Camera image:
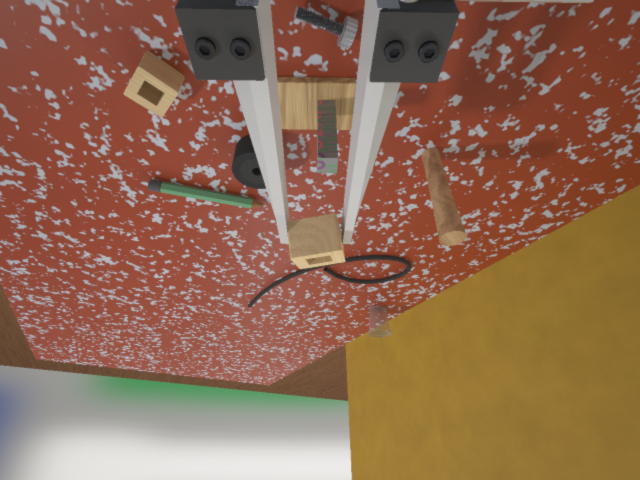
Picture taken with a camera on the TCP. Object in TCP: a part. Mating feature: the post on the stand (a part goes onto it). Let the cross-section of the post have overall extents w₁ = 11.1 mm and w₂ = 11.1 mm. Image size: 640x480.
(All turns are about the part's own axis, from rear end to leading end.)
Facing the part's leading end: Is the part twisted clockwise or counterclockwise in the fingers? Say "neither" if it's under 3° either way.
Clockwise
